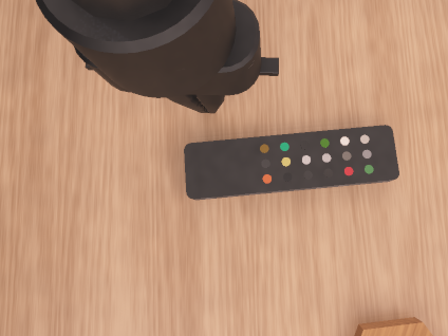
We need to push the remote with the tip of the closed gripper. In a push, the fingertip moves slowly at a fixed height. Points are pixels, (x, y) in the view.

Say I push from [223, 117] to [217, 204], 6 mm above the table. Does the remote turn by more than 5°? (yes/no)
yes
